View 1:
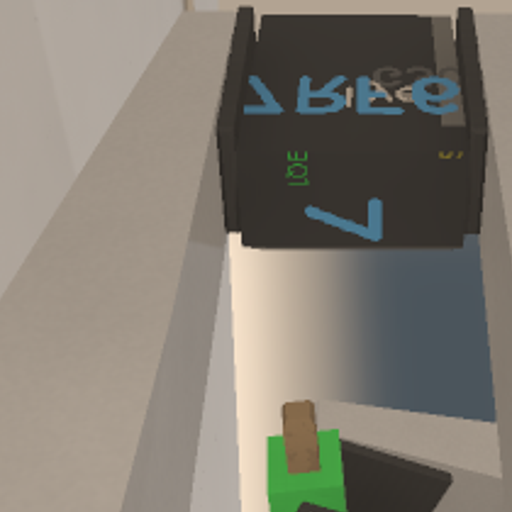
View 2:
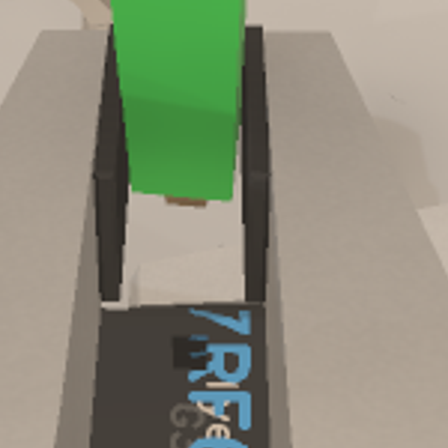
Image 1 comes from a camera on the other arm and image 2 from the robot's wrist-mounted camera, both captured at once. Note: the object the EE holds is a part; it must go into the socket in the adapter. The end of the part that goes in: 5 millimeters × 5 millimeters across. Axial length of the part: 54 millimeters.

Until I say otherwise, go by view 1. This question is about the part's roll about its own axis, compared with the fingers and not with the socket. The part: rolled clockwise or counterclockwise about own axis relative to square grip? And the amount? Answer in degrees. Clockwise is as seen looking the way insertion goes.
clockwise, 6 degrees
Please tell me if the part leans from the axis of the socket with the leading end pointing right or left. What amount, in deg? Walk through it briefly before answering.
Leading end at (297, 410)
20 mm back along its center line: (308, 497)
If it were straight, that would be at (300, 497)
The difference has a component of 7.8 px right
At about 6.13 px/mm, that's 7.8 / 6.13 = 1.3 mm
Its back end leans asin(1.3 / 20) = 4° that way, so its leading end points left
Final answer: left, 4 degrees
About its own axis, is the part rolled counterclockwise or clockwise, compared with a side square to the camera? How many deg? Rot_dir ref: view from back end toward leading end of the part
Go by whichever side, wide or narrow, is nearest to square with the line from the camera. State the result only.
counterclockwise, 4 degrees
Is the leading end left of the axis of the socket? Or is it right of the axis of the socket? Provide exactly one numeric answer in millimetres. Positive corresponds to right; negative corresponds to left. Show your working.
Leading end at (297, 410), socket at (313, 178)
Gap along the axis ≈ 43.7 mm
Pushed straight in, it lands at (288, 178)
Its miss has a component of 24.7 px left
Scale that way ≈ 7.38 px/mm
Offset = 24.7 / 7.38 = 3.3 mm
Final answer: -3.3
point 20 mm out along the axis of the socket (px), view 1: (316, 291)
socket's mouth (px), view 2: (189, 352)
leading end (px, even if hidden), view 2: (188, 192)
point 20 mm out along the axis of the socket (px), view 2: (188, 296)
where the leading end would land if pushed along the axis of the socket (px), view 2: (190, 331)
